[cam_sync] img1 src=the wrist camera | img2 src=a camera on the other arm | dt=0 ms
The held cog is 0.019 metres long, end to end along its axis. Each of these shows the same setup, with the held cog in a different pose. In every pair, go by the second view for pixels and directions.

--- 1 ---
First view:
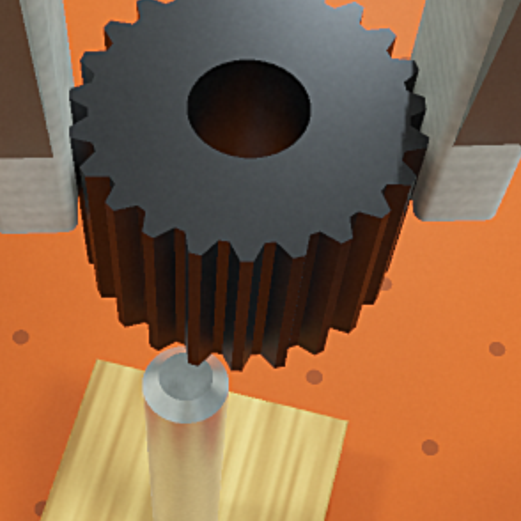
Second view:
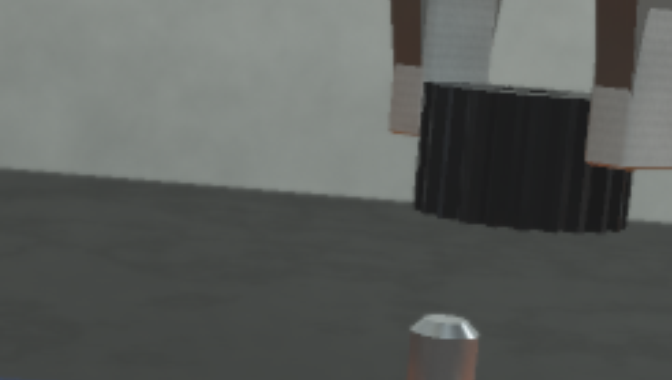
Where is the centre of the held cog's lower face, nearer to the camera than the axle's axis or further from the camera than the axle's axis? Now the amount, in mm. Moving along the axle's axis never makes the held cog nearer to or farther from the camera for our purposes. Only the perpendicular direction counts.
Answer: Further, 2 mm
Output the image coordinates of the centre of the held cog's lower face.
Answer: (518, 216)

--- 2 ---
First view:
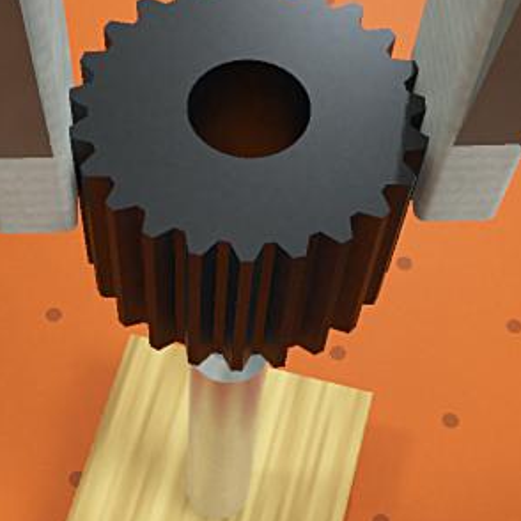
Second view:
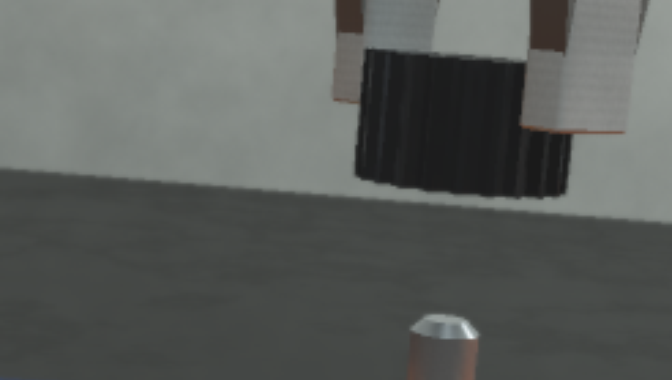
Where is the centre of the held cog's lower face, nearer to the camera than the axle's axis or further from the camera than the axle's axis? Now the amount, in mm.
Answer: 0 mm
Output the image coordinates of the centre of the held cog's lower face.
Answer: (459, 183)

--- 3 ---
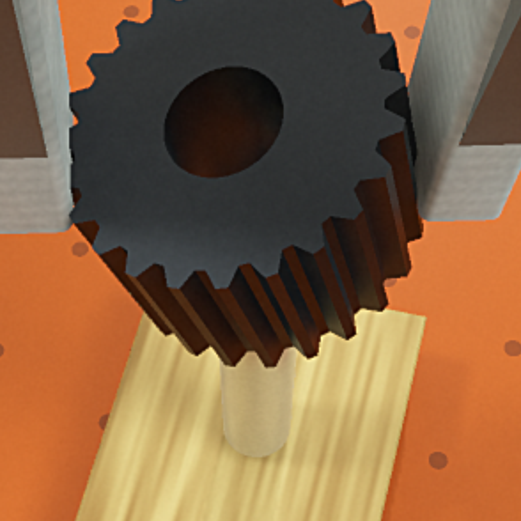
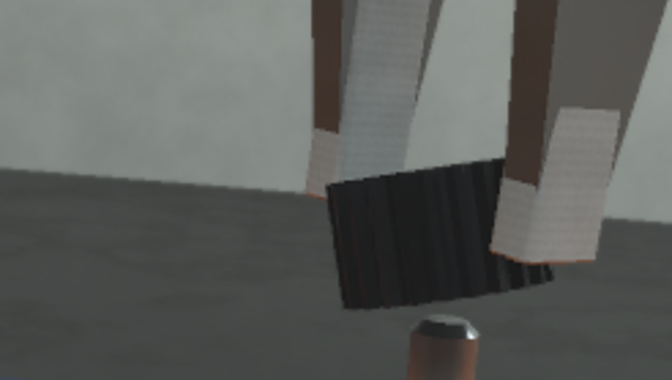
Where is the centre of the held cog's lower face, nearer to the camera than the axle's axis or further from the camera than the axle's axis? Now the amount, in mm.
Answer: Nearer, 2 mm
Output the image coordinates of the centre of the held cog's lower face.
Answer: (447, 293)
